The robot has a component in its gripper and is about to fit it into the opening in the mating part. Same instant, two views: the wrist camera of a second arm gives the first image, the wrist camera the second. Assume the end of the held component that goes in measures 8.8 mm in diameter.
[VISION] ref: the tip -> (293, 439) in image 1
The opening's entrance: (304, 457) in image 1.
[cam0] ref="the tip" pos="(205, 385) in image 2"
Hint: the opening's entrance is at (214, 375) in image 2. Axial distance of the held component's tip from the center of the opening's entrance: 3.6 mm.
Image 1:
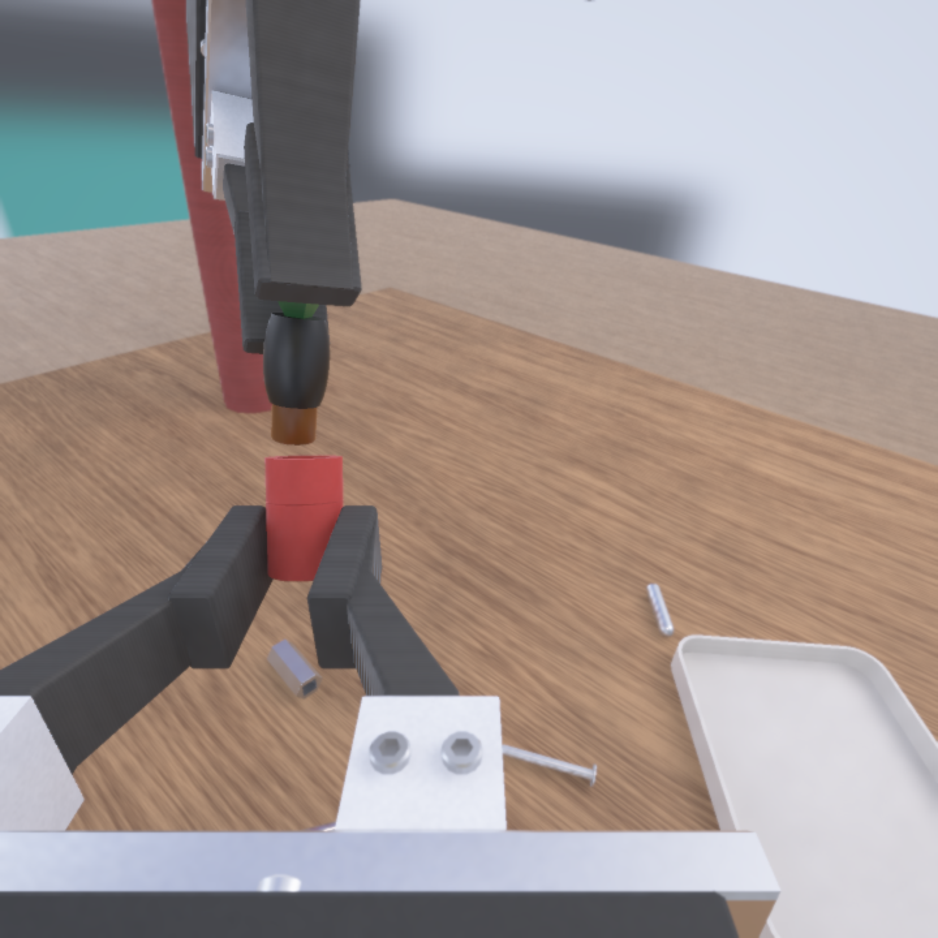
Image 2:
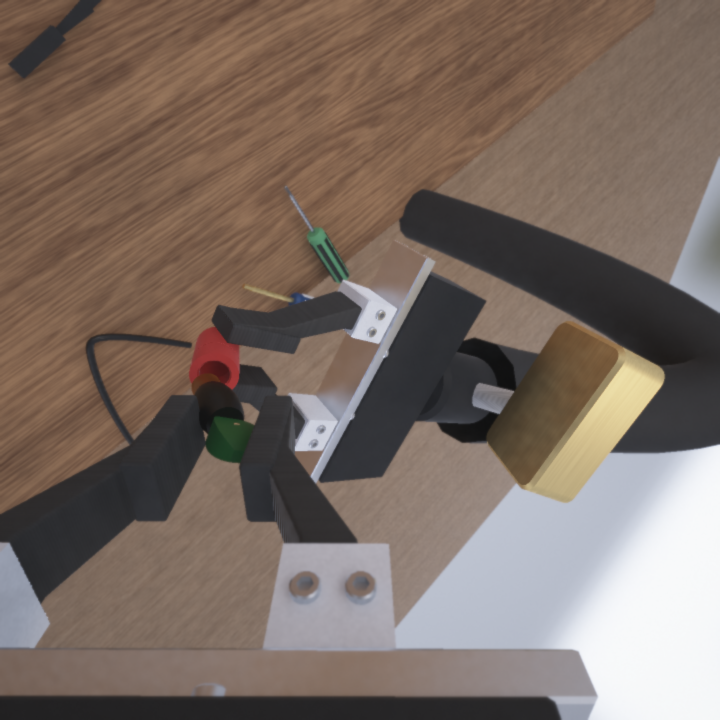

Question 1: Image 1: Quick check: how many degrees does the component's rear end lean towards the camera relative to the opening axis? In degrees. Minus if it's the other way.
16
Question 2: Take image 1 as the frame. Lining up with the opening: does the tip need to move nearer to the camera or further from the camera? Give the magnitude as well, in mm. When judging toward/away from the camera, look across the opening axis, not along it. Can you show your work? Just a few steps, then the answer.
Image 1: tip at (293, 439), opening at (304, 457)
Image 2: tip at (205, 385), opening at (214, 375)
Let g be the gap along the axis, d the offset away from image 1's camera, and s the offset to the right in image 1
s ≈ -2.0 mm
In image 1 it looks 3.7 mm out along the axis: 1.0 g + 0.05 d = 3.7
In image 2 it looks -2.1 mm across the axis (right is positive): -1.0 d - 0.07 s = -2.1
Solving: g = 3.6 mm, d = 2.2 mm
So: 2.2 mm nearer
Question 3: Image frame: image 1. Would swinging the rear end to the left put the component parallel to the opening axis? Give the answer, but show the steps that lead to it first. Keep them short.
Tip at (293, 439)
20 mm back along its center line: (297, 341)
If it were straight, that would be at (291, 341)
The difference has a component of 6.7 px to the right
At about 5.24 px/mm, that's 6.7 / 5.24 = 1.3 mm
Its rear end leans asin(1.3 / 20) = 4° that way, so its tip points to the left
So: yes
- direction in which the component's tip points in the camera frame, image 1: [-0.14, 0.94, 0.31]
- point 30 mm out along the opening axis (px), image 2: (207, 427)
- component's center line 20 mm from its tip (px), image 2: (221, 415)
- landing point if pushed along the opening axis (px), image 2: (206, 380)
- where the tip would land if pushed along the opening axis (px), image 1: (294, 456)
